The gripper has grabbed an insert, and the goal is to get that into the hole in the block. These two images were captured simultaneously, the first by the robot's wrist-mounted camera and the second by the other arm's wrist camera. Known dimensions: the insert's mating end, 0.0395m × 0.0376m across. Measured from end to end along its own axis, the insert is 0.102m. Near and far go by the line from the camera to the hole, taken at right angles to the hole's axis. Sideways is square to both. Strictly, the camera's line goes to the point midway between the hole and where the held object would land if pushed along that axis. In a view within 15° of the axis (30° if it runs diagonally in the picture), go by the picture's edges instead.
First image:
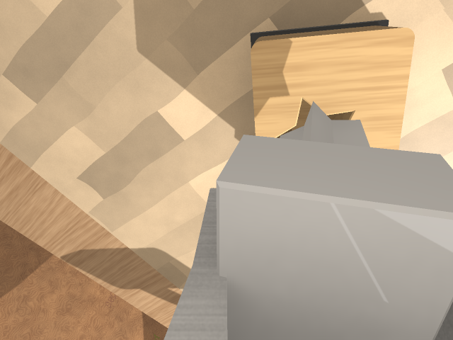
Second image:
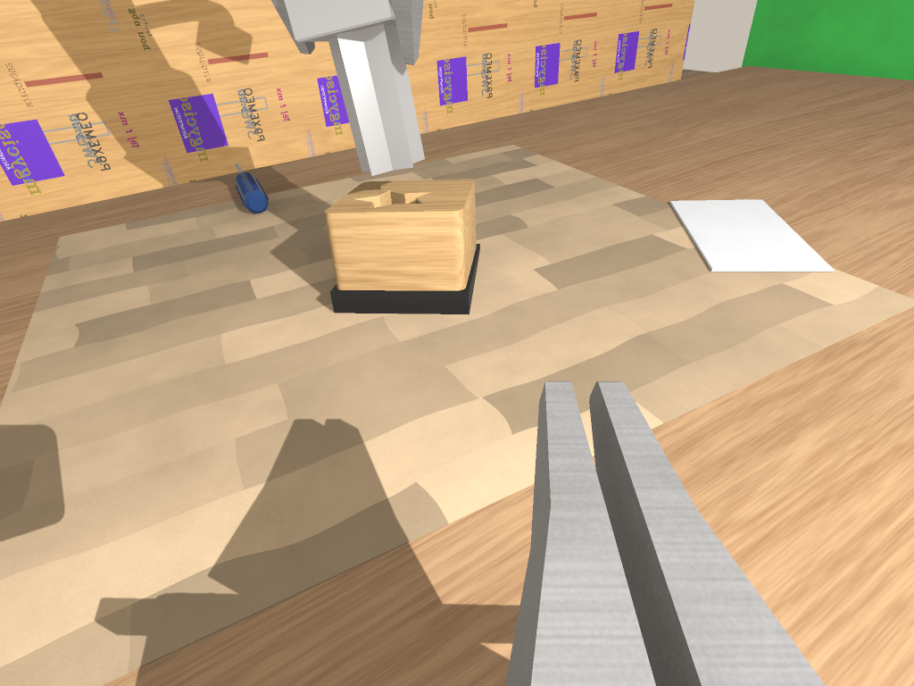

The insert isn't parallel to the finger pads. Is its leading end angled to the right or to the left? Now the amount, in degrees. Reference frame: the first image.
Right, 15 deg
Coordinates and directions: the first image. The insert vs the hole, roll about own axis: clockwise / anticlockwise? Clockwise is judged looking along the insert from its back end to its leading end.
Clockwise
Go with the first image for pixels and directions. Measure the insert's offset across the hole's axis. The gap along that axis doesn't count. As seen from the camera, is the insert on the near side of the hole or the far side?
near
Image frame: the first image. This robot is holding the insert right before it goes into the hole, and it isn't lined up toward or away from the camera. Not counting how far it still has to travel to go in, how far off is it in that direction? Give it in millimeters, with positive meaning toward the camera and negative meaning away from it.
+4.8 mm
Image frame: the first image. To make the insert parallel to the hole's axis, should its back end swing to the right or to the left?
Right
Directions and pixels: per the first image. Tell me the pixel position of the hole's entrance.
(315, 138)
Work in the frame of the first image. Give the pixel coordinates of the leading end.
(320, 139)
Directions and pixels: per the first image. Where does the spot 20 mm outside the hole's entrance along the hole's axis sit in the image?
(320, 151)
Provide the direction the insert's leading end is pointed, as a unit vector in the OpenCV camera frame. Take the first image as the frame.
[0.25, -0.44, 0.86]
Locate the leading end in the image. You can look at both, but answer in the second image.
(393, 167)
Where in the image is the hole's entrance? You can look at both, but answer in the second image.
(393, 198)
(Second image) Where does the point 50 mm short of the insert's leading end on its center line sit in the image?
(372, 74)
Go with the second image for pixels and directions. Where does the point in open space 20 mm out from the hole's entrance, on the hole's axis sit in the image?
(390, 163)
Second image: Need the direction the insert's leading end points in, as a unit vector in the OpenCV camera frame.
[0.18, 0.86, 0.48]
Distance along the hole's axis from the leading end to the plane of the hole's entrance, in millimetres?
17.2 mm
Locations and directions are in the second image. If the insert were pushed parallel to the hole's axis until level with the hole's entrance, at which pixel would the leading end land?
(396, 196)
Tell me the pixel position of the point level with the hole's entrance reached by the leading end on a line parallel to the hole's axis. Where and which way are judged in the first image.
(316, 129)
